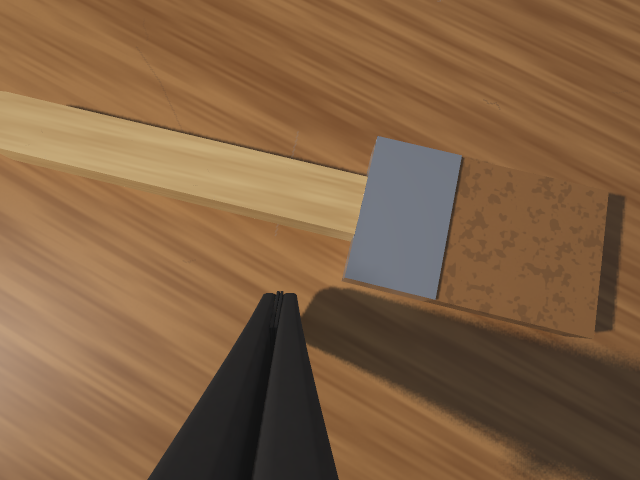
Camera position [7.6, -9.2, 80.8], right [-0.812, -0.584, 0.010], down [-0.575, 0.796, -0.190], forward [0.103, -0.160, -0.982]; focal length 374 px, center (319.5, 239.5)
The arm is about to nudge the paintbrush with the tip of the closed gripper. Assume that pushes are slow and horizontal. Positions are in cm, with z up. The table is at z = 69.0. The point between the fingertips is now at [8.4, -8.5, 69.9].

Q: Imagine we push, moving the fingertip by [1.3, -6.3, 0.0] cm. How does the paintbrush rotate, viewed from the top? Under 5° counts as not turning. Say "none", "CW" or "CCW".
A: CW

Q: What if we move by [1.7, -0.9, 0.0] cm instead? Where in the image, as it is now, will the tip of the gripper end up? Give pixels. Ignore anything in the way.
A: [254, 256]
